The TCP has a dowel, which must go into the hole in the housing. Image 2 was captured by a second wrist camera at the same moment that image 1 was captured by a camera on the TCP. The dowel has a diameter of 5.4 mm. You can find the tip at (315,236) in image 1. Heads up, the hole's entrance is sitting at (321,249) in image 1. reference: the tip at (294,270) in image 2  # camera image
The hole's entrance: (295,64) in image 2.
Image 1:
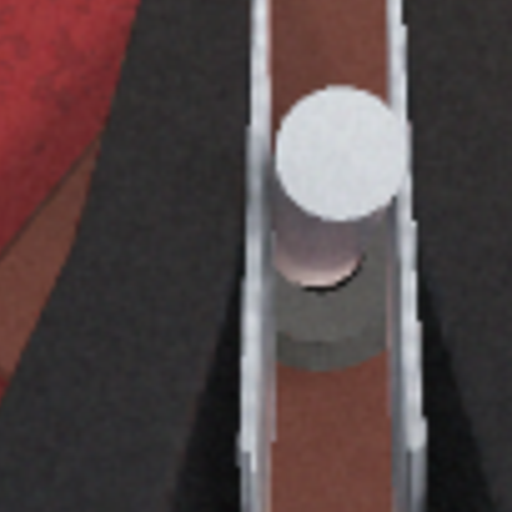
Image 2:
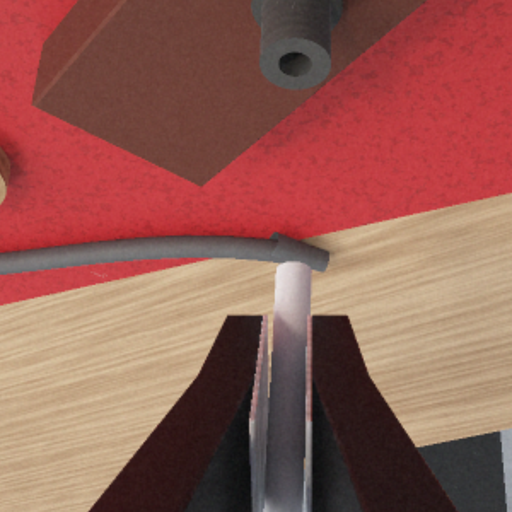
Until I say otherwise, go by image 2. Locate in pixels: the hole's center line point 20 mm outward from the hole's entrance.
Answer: (292,155)

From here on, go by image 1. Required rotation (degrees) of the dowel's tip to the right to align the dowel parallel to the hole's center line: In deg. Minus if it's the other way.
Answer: 1

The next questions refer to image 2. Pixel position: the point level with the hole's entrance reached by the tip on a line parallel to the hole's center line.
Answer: (299,61)

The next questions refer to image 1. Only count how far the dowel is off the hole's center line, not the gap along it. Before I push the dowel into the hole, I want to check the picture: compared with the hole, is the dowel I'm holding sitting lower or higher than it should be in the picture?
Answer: lower

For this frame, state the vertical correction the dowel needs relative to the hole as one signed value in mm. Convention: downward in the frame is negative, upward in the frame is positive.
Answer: +0.8 mm

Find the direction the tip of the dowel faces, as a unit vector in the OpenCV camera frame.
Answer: [-0.06, 0.25, 0.97]

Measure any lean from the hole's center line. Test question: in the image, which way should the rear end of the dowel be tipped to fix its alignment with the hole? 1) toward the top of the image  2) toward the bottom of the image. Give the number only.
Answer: 2

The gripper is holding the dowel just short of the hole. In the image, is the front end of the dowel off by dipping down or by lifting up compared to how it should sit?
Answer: down

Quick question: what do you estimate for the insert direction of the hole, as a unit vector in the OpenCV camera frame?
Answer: [-0.04, 0.21, 0.98]

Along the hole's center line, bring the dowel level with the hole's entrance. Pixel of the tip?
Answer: (310,261)

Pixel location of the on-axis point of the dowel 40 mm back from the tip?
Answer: (340,155)

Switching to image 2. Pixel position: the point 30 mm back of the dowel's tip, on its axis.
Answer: (285,458)

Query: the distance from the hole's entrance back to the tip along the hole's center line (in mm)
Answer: 42.7 mm
